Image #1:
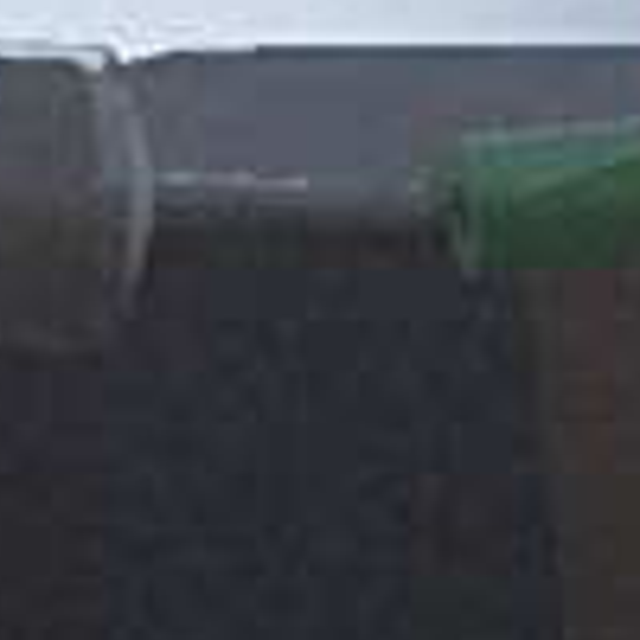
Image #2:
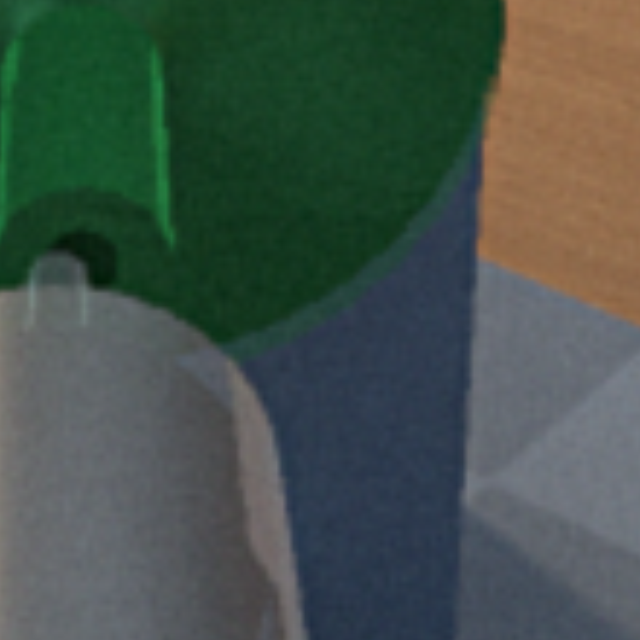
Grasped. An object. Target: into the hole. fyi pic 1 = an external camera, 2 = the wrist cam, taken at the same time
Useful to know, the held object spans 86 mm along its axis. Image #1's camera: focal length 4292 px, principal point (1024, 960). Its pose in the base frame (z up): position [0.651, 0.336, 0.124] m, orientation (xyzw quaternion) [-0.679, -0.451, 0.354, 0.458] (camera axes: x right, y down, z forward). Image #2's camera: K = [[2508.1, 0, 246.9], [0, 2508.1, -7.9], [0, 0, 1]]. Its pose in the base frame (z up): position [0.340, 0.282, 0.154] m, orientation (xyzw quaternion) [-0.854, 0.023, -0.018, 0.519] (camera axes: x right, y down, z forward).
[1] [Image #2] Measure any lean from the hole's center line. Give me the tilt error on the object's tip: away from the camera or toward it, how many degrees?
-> Away from the camera, 9°
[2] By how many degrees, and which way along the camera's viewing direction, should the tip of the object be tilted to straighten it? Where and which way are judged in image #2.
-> 9° toward the camera
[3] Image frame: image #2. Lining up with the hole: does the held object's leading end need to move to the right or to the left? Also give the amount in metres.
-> 0.0014 m right
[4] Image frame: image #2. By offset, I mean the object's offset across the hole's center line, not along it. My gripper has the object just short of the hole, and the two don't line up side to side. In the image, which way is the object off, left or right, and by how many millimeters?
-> Left, 1.4 mm
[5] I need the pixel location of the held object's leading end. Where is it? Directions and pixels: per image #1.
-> (437, 209)
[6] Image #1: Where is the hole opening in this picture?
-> (461, 210)
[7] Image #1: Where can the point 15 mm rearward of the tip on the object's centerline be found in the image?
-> (233, 202)
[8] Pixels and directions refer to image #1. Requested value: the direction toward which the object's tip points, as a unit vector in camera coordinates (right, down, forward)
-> [0.94, -0.03, 0.35]
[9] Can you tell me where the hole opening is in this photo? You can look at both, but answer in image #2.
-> (82, 263)
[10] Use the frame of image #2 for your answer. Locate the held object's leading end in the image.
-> (58, 277)
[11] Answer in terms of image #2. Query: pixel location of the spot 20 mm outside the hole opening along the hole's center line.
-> (82, 486)
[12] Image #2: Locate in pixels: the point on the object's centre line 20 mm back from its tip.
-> (54, 451)
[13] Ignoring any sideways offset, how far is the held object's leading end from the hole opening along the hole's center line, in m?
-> 0.0015 m
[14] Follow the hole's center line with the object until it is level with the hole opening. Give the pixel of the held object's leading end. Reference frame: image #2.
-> (58, 262)
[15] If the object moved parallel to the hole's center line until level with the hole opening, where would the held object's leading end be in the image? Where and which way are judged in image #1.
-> (457, 206)
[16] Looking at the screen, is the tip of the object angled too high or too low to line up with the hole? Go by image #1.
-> Too low
